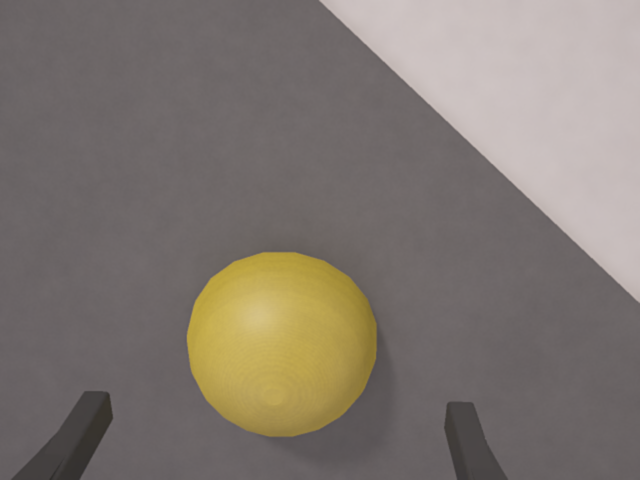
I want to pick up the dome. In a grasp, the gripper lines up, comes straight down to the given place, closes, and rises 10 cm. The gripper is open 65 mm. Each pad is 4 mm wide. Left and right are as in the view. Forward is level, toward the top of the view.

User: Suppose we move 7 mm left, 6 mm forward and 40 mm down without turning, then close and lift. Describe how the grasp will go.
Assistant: It slips out as the fingers close.

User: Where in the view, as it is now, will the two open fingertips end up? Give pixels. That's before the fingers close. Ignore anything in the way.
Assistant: (139, 284) and (392, 290)

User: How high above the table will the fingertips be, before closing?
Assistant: 10 mm
